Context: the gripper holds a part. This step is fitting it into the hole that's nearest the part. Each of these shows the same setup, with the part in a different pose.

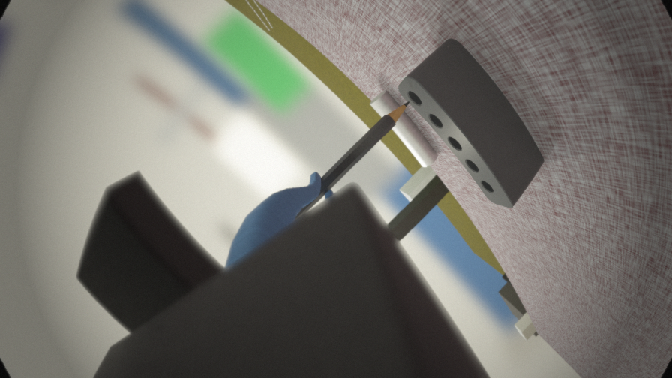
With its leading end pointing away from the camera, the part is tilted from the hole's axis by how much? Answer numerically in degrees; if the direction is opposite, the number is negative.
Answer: 0.0
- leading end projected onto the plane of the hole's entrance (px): [414, 96]
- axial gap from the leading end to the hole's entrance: 5.9 mm

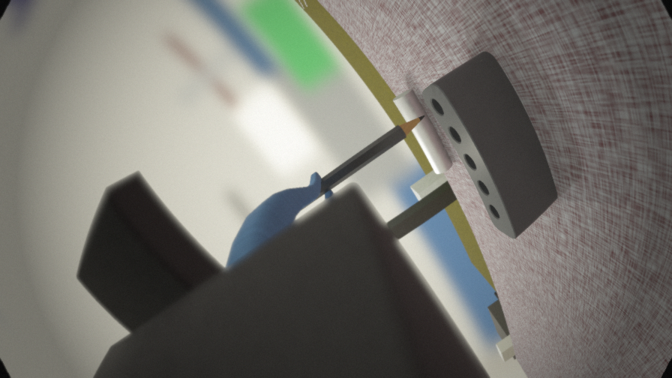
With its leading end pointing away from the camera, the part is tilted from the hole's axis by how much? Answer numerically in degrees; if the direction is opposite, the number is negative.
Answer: 0.0
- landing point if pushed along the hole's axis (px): [436, 107]
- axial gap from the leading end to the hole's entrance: 10.4 mm

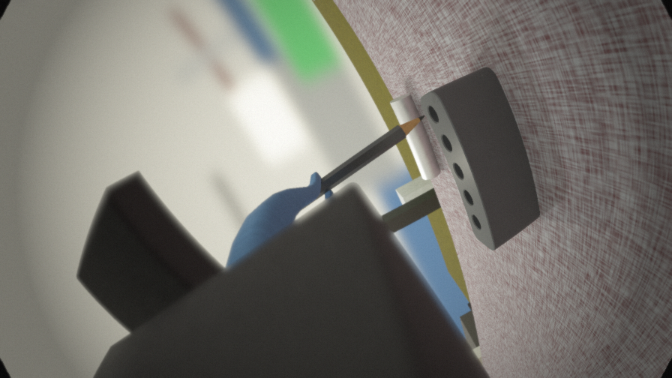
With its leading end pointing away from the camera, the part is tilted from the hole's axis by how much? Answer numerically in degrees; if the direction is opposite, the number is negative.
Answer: -1.9
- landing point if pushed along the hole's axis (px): [434, 111]
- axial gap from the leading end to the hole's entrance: 7.4 mm
